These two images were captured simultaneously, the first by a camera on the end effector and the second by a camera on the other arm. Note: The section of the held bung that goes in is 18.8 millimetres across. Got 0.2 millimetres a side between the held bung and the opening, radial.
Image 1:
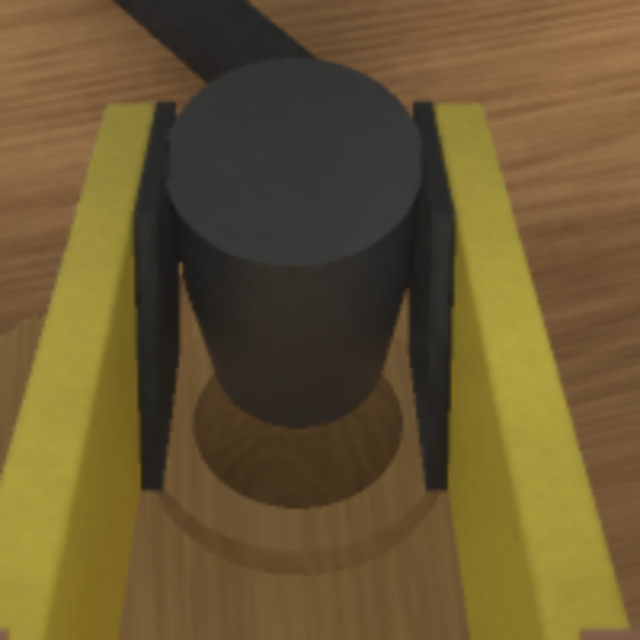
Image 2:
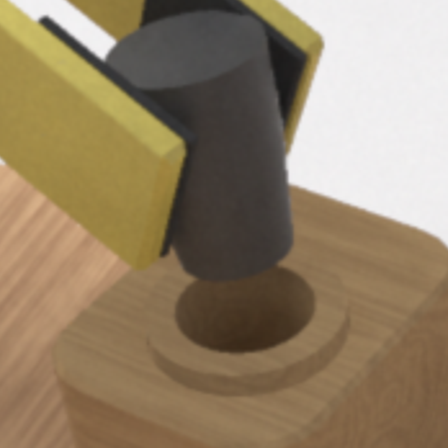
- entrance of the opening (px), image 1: (298, 420)
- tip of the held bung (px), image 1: (298, 350)
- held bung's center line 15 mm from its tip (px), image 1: (296, 254)
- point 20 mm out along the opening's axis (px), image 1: (298, 273)
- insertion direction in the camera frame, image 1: [0.00, 0.75, 0.67]
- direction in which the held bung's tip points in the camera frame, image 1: [0.02, 0.64, 0.77]
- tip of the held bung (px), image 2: (236, 248)
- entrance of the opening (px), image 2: (245, 306)
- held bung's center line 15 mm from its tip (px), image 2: (209, 146)
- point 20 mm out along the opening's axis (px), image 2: (226, 184)
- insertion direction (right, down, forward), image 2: [0.03, 0.67, 0.74]
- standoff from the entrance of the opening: 9.8 mm
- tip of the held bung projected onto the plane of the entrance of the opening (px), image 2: (245, 307)
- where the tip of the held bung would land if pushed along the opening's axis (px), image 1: (298, 420)

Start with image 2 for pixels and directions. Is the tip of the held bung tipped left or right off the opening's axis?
right

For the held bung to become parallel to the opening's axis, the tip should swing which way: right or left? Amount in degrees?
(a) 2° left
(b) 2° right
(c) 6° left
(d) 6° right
c

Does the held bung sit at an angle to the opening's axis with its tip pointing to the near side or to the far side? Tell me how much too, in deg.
7° to the near side

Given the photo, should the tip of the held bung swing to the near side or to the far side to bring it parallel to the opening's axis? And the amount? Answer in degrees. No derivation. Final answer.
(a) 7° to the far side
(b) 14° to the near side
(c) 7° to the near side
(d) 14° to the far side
a

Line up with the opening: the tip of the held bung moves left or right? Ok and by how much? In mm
0.0 mm
